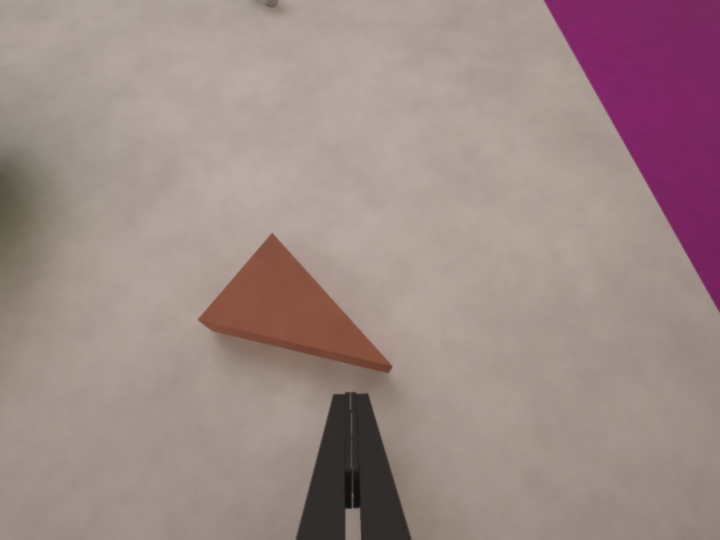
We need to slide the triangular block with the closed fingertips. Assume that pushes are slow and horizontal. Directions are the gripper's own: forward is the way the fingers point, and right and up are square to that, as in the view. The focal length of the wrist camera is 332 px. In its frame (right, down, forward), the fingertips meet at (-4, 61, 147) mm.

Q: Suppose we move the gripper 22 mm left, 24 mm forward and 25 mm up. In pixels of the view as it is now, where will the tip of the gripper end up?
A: (304, 331)

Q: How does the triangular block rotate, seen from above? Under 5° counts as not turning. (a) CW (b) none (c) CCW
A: c
